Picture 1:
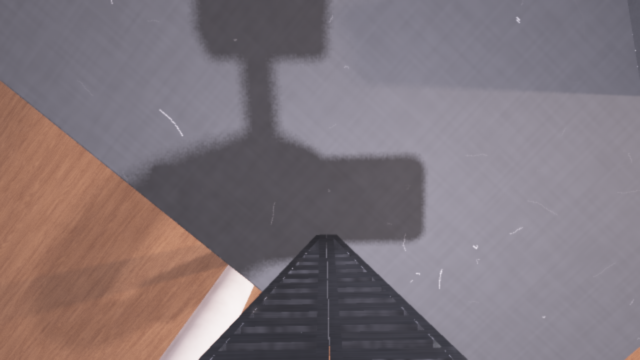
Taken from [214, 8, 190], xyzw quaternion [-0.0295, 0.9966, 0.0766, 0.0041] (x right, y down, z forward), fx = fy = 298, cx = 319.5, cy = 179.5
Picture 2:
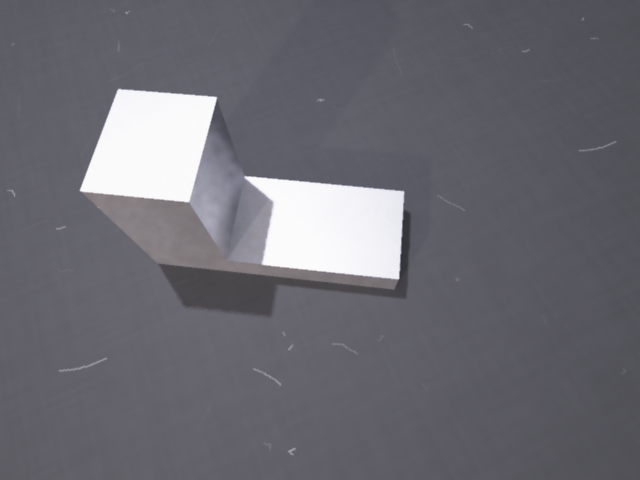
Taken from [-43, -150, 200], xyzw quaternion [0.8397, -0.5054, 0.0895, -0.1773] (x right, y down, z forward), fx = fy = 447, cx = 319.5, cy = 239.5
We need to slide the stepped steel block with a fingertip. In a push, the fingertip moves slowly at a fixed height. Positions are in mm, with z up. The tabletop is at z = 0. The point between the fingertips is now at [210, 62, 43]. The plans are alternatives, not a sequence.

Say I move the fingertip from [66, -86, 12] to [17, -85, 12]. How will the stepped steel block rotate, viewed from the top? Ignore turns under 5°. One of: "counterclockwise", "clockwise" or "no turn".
clockwise

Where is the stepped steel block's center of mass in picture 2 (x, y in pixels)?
[227, 205]

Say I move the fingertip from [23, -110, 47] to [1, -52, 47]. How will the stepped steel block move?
It slides, and turns clockwise by about 15° (seen from above).

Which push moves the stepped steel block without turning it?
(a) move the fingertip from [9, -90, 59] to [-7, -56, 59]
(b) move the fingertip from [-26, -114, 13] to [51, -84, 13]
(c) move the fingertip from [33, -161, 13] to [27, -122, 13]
(c)
